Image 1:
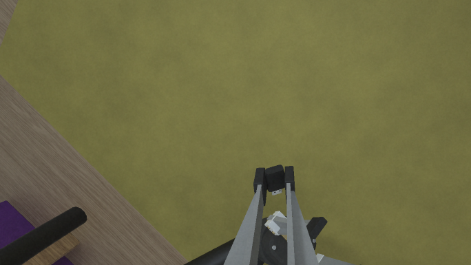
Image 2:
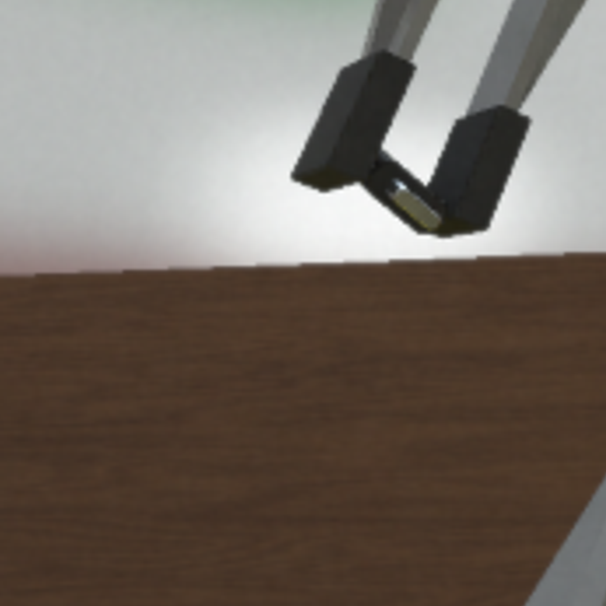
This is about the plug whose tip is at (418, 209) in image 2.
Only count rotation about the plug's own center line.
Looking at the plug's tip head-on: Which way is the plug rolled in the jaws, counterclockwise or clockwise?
clockwise
